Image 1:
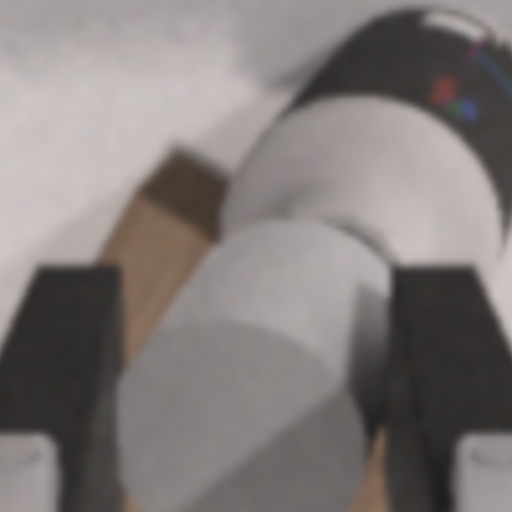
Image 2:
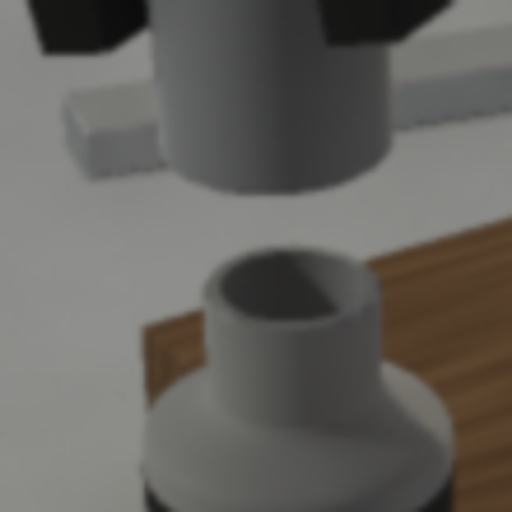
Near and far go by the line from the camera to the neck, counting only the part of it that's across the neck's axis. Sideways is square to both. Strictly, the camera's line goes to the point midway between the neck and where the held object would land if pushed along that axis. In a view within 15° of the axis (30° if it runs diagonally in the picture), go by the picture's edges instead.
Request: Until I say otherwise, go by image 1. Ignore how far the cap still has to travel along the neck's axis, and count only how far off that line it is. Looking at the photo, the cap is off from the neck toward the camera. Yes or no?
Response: Yes
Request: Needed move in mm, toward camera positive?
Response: -1.7 mm
